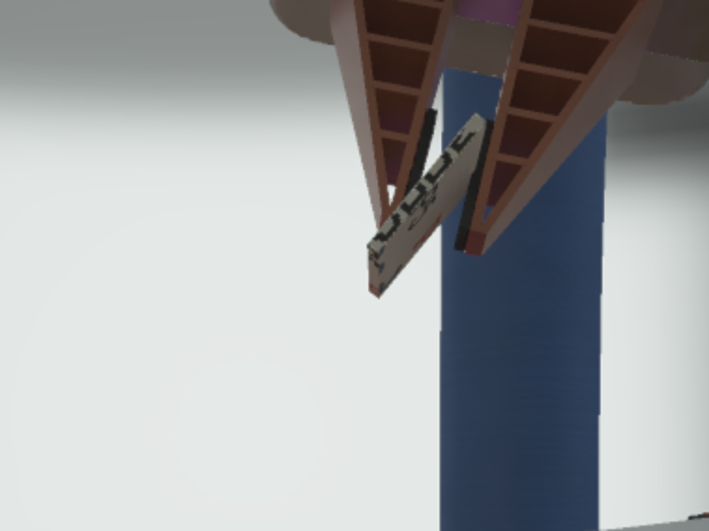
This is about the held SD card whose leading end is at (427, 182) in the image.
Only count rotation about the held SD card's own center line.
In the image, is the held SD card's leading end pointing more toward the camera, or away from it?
toward
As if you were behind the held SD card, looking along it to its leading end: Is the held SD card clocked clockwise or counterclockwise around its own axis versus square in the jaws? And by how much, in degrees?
counterclockwise, 26 deg
